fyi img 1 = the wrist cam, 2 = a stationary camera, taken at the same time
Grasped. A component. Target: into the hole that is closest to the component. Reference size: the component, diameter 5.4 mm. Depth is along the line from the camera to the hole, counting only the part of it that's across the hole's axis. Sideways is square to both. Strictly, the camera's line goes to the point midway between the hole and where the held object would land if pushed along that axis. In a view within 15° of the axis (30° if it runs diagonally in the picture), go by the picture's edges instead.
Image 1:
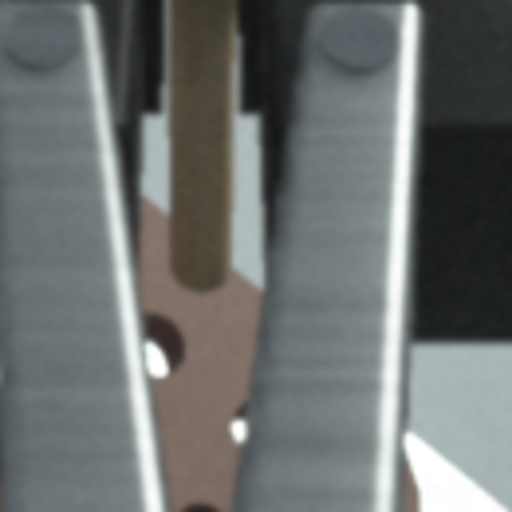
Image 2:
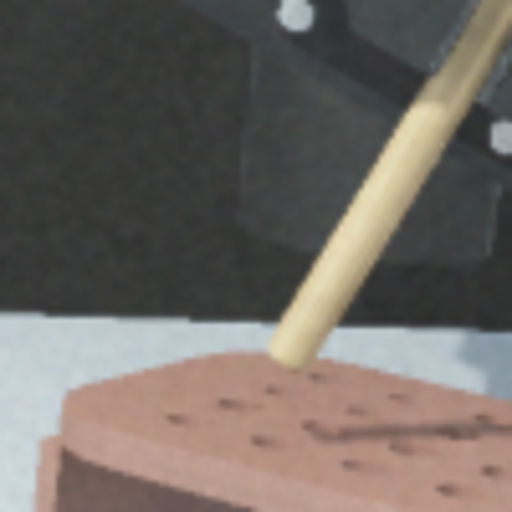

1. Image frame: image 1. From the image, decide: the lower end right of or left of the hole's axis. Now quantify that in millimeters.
left, 0.8 mm
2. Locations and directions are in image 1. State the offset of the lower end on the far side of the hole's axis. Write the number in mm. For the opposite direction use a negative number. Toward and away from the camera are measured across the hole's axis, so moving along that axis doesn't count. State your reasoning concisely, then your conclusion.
Image 1: lower end at [201, 269], hole at [156, 342]
Image 2: lower end at [285, 361], hole at [275, 443]
Let g be the gap along the axis, d the offset away from image 1's camera, and s the offset to the right in image 1
s ≈ -0.8 mm
In image 1 it looks 6.8 mm out along the axis: 0.61 g + 0.79 d = 6.8
In image 2 it looks 9.2 mm out along the axis: 0.97 g - 0.21 d + 0.13 s = 9.2
Solving: g = 9.8 mm, d = 1.0 mm
Final answer: 1.0
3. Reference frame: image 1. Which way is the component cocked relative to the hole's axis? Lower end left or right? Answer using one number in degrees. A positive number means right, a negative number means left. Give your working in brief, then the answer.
Lower end at [201, 269]
30 mm back along its center line: [201, 17]
If it were straight, that would be at [359, 65]
The difference has a component of 153.7 px left
At about 13.25 px/mm, that's 153.7 / 13.25 = 11.6 mm
Its upper end leans asin(11.6 / 30) = 23° that way, so its lower end points right
Final answer: 23
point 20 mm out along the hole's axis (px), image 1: [252, 219]
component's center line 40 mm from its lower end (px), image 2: [467, 61]
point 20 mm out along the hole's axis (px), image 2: [294, 270]
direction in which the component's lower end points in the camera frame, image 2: [-0.48, 0.85, 0.20]
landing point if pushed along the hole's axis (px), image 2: [276, 446]
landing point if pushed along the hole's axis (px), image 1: [155, 328]
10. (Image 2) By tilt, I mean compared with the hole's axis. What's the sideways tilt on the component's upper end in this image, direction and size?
Right, 24°
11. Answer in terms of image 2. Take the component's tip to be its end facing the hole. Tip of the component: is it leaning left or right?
Left.
